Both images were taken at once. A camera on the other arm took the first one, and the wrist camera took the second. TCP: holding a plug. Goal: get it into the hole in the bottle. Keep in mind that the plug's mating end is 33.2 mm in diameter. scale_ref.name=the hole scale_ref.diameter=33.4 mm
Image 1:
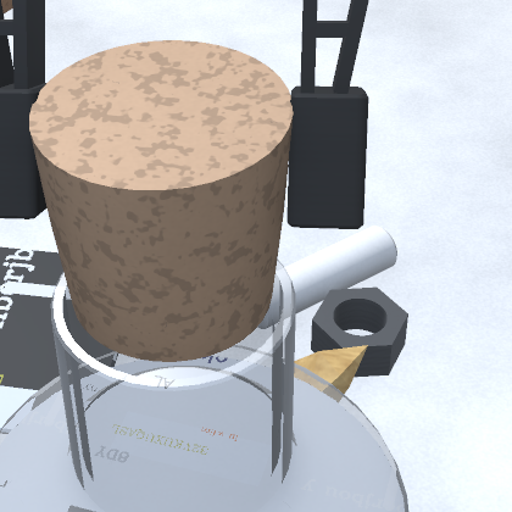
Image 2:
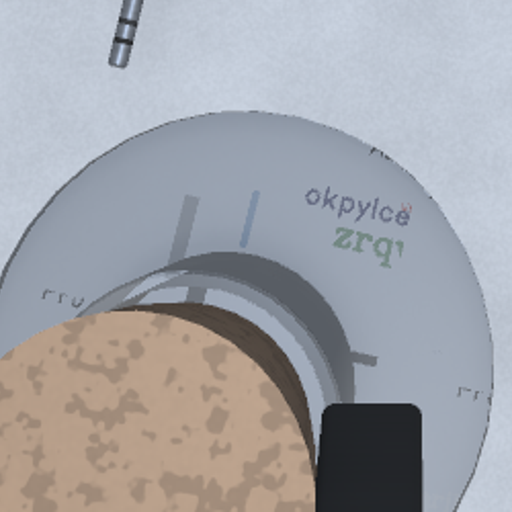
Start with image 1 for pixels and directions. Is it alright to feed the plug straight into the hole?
Yes. It's lined up and straight, so push it straight in.
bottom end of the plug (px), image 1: (171, 289)
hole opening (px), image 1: (172, 297)
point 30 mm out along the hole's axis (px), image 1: (162, 136)
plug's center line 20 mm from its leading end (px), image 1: (164, 184)
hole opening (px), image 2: (182, 436)
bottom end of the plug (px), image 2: (179, 438)
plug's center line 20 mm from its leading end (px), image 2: (146, 480)
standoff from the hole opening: 1.8 mm
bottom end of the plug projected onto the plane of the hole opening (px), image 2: (182, 435)
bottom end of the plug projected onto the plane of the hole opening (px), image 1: (172, 298)
